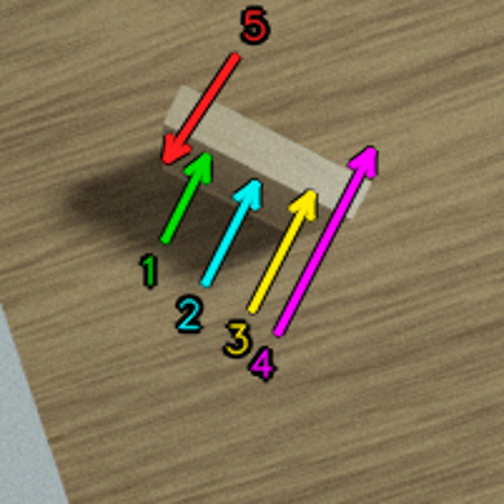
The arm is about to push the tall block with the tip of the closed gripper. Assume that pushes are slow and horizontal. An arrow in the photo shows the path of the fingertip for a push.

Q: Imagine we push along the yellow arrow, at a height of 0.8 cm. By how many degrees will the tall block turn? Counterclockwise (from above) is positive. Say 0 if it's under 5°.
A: 26
